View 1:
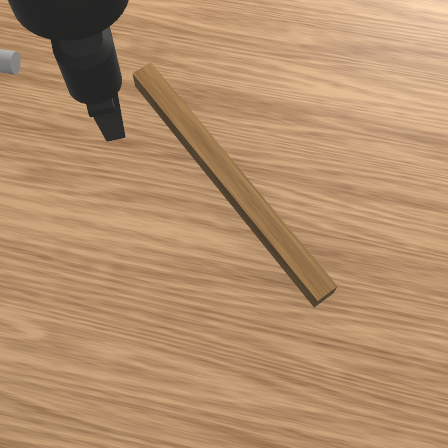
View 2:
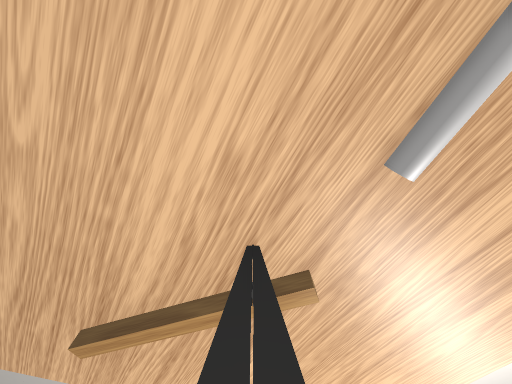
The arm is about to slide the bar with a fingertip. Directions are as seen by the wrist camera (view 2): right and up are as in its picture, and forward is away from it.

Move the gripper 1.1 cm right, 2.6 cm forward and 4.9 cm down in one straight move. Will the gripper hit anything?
Yes.

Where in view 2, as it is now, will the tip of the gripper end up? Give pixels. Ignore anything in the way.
(266, 299)
